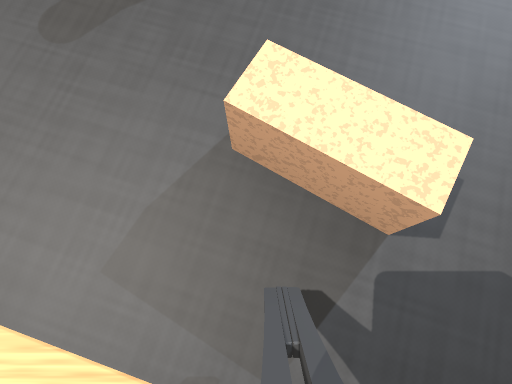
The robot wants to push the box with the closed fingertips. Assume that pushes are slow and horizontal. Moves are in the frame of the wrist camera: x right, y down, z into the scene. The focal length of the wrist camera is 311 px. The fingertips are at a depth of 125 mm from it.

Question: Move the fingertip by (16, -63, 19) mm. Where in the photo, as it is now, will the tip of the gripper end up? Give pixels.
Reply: (311, 142)

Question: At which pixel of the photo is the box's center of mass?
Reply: (332, 144)

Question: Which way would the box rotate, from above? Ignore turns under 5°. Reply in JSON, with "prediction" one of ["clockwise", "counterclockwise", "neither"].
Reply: {"prediction": "clockwise"}

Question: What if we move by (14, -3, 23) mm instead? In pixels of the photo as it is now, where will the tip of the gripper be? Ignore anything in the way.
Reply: (307, 270)

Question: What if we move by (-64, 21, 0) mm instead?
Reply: (122, 343)

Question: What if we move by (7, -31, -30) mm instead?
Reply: (311, 220)

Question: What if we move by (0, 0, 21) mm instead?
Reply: (277, 277)

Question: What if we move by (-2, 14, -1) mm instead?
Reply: (277, 326)
